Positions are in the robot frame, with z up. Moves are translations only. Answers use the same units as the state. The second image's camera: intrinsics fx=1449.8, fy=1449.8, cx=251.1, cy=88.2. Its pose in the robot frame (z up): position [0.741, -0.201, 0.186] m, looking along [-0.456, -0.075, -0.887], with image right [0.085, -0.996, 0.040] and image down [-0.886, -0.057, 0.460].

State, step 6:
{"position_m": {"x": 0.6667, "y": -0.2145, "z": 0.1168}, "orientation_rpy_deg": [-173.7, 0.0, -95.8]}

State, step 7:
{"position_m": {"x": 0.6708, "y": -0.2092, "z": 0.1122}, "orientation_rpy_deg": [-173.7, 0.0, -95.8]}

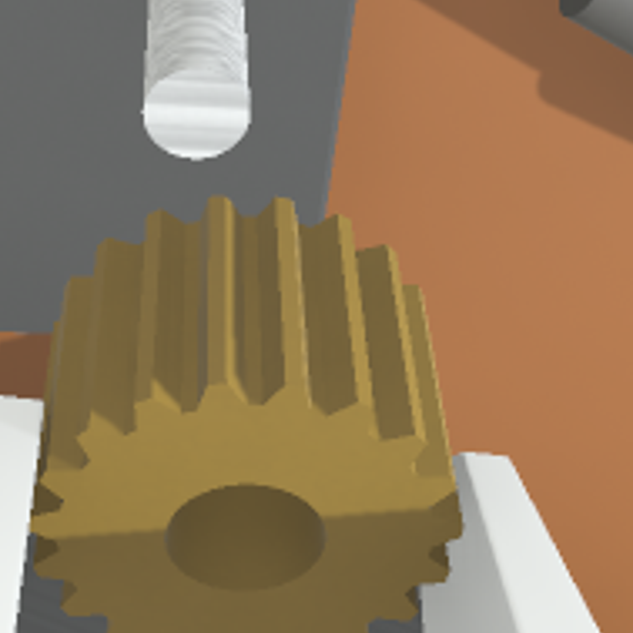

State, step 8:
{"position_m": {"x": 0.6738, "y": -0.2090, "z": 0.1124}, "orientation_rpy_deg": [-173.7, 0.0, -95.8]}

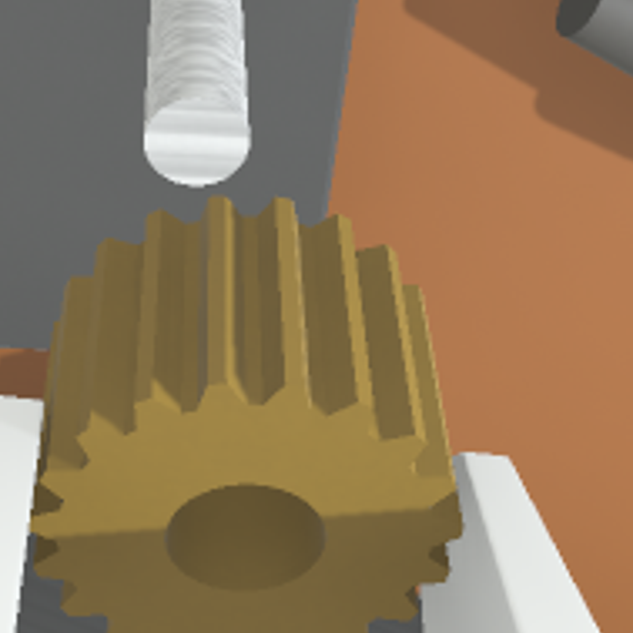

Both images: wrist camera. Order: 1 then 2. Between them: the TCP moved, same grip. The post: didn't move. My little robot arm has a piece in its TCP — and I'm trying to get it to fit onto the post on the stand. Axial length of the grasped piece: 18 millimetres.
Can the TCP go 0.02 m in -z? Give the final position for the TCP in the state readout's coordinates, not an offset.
{"x": 0.6738, "y": -0.2090, "z": 0.0924}
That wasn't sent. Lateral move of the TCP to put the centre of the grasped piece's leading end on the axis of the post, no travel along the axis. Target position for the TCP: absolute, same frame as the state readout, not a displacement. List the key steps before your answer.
Now at {"x": 0.6738, "y": -0.2090, "z": 0.1124}
Move by {"x": -0.0014, "y": 0.0031, "z": -0.0001}
x: 0.6738 - 0.0014 = 0.6724
y: -0.2090 + 0.0031 = -0.2059
z: 0.1124 - 0.0001 = 0.1123
=> {"x": 0.6724, "y": -0.2059, "z": 0.1123}
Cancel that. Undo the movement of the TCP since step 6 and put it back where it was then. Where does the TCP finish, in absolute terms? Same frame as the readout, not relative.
{"x": 0.6667, "y": -0.2145, "z": 0.1168}
